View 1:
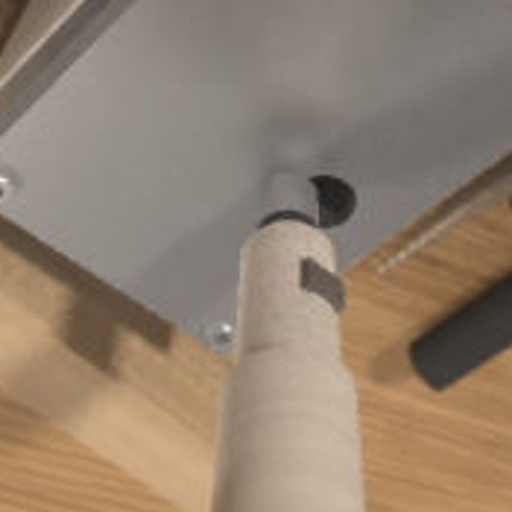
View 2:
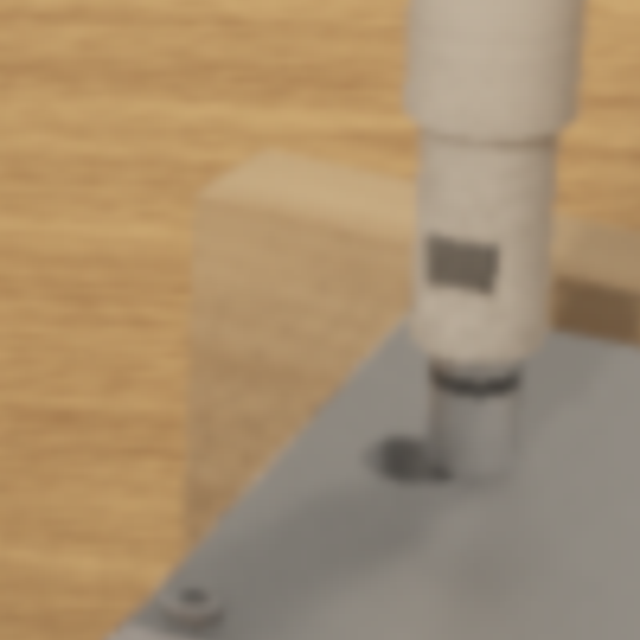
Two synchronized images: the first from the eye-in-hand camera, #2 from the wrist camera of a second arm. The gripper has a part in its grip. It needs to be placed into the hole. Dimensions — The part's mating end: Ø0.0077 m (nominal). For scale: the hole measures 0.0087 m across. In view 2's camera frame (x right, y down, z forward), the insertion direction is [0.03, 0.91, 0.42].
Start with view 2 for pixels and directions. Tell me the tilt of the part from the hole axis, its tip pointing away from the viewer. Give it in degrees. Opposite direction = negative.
1
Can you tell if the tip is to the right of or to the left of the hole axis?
right
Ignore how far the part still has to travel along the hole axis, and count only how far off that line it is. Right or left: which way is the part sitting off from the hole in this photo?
right
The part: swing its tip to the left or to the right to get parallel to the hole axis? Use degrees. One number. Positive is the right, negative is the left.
-1
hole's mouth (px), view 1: (323, 203)
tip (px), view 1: (287, 194)
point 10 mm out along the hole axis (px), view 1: (322, 256)
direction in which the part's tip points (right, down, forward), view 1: [-0.04, -0.56, 0.83]
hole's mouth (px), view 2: (413, 459)
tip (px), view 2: (470, 457)
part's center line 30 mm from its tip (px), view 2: (489, 131)
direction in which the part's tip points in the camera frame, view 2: [0.06, 0.90, 0.43]
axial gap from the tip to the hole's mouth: 0 mm
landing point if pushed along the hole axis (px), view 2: (470, 460)
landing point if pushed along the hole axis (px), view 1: (287, 193)
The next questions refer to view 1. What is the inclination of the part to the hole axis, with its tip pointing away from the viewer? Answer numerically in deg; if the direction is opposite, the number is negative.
1
